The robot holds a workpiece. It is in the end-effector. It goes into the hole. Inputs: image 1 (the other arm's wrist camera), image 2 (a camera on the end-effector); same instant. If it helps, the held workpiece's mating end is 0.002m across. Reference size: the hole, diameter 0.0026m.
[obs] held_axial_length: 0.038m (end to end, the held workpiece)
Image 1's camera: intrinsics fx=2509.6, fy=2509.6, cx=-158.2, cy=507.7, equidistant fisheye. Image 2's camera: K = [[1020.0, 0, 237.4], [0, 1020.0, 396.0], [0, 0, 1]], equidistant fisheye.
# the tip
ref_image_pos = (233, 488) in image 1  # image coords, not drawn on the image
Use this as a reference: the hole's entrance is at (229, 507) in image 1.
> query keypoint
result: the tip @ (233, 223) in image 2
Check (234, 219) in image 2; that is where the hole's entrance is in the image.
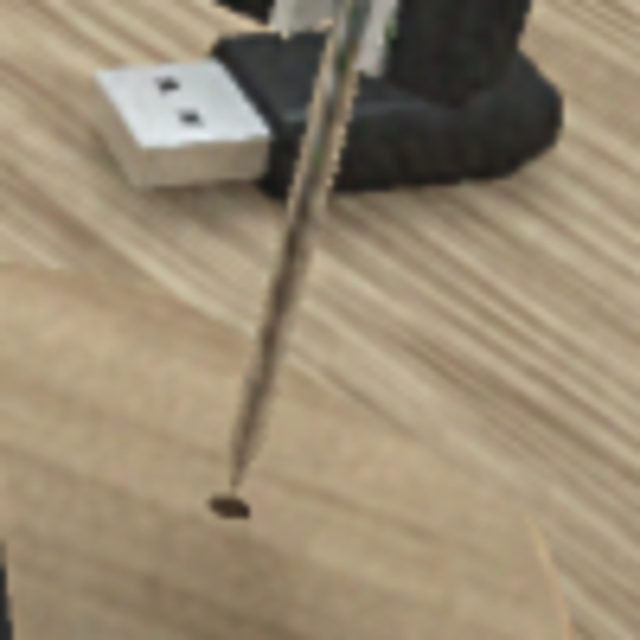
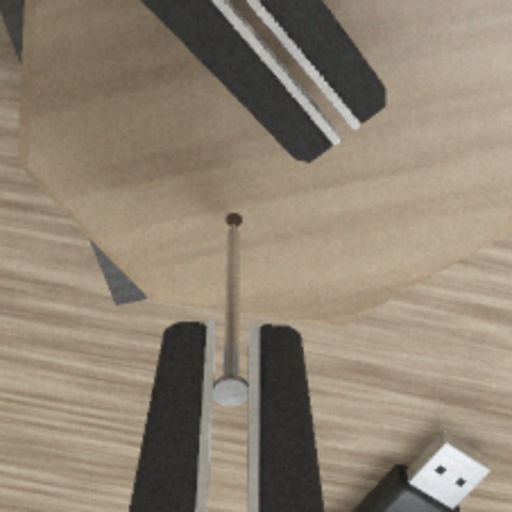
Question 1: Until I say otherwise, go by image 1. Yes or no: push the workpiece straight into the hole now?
Yes. It's lined up and straight, so slide it straight in.
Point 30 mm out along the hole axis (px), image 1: (354, 24)
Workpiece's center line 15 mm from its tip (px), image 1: (293, 255)
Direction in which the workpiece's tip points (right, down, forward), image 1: [-0.14, 0.83, 0.54]
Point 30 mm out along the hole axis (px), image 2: (230, 342)
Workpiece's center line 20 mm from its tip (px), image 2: (232, 302)
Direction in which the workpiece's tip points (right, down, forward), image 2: [0.01, -0.66, 0.75]
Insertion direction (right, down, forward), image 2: [0.01, -0.66, 0.75]
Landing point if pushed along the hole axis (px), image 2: (233, 218)
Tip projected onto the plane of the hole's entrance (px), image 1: (228, 508)
